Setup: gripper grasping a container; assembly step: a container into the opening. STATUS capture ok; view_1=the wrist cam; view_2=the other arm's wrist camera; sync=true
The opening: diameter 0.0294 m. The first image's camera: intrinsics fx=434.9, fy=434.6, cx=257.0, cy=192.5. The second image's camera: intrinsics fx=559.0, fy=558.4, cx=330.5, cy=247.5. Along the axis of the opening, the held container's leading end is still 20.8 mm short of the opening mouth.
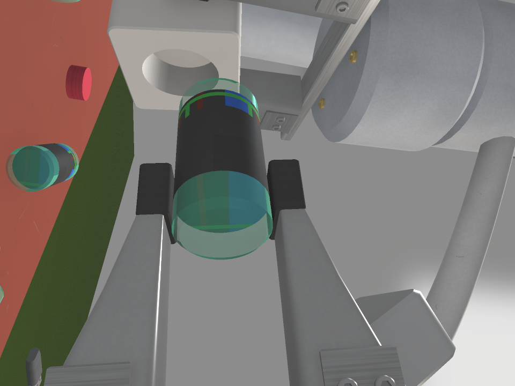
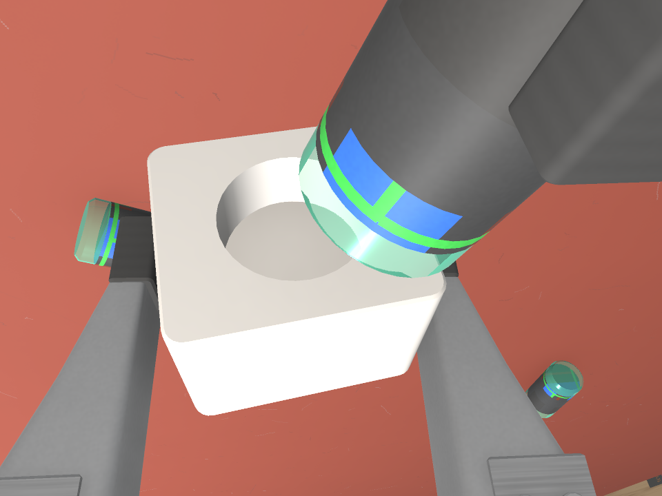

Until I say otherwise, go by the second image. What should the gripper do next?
Tilt the container's tail end 20 degrees left and 2 degrees towards the camera, pivoting on its leading end. Shift the container 14.2 mm left and 12.0 mm away from the camera. Then guide it straight in.
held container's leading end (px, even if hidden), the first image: (218, 108)
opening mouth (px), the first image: (181, 74)
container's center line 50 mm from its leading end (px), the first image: (222, 220)
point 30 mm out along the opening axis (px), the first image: (175, 142)
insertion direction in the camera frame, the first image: [0.01, -0.93, 0.37]
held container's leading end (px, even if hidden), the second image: (379, 203)
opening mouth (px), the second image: (293, 214)
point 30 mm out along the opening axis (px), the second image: (294, 92)
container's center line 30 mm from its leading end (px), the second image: (508, 44)
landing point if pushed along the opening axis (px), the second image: (364, 274)
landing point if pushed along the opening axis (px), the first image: (221, 59)
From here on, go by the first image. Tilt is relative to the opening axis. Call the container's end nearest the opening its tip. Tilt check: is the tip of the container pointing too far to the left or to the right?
left
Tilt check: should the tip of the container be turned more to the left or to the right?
right
